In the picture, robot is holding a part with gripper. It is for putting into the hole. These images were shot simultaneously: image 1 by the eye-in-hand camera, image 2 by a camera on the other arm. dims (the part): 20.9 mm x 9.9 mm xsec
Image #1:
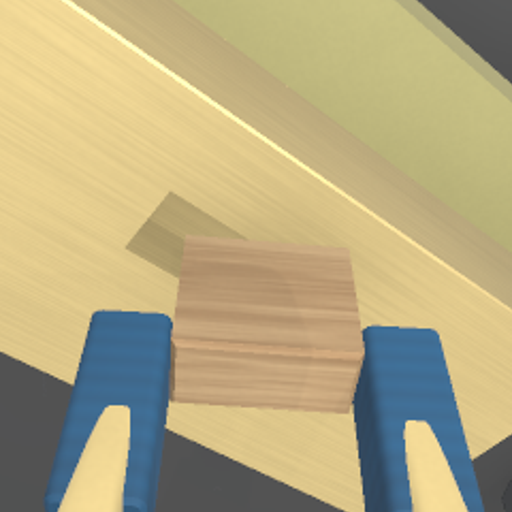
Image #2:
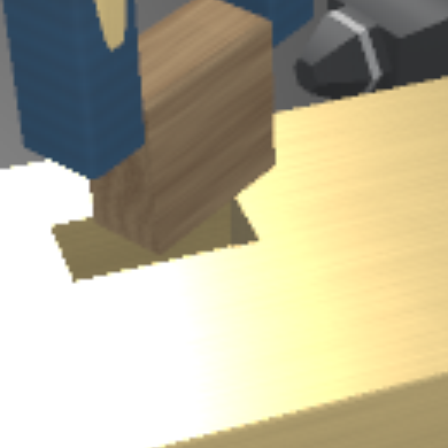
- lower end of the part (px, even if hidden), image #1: [264, 269]
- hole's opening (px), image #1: [217, 262]
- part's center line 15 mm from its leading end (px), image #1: [264, 347]
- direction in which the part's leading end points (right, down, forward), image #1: [0.00, -0.64, 0.77]
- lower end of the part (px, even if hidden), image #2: [186, 197]
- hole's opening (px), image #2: [154, 233]
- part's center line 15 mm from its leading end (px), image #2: [178, 88]
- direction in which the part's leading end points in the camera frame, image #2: [0.00, 0.69, 0.73]
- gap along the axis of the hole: 1.2 mm
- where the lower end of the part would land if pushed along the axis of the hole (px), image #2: [187, 206]
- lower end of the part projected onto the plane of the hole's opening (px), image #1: [264, 263]

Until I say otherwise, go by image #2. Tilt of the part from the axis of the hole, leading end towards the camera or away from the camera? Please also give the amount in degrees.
0°

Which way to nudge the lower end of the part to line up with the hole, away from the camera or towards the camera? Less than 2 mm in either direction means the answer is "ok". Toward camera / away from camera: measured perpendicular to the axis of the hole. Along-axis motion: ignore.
towards

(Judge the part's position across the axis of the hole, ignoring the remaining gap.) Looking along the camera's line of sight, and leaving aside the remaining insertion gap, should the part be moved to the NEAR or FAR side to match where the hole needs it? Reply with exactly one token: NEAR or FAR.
NEAR

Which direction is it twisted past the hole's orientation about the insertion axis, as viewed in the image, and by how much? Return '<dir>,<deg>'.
counterclockwise,32

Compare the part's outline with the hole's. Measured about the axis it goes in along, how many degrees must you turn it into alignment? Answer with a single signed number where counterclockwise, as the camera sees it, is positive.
-32 degrees

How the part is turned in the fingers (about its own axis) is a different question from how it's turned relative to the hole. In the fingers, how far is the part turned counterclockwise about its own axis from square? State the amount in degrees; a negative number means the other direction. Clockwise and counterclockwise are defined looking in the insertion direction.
-1

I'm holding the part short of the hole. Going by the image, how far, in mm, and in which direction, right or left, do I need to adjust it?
4.0 mm, left

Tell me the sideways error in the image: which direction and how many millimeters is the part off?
Right, 4.0 mm

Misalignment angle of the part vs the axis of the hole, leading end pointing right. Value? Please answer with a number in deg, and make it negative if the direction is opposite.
+1
